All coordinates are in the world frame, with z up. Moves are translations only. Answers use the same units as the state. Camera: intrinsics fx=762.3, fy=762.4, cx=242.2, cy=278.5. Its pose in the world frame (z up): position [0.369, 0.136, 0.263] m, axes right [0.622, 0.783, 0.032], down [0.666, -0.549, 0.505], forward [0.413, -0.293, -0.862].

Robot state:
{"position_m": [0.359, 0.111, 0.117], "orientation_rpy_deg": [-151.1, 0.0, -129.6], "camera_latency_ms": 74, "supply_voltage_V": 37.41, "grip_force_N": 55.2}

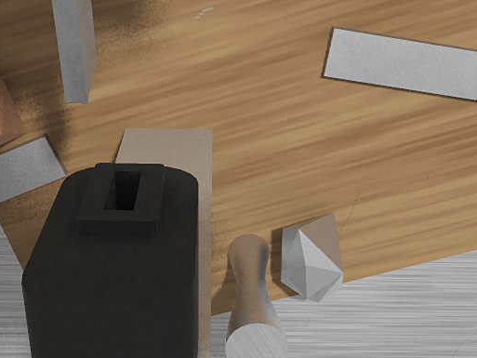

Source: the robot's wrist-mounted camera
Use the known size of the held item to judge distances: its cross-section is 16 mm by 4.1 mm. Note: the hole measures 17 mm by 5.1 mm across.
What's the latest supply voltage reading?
37.41 V
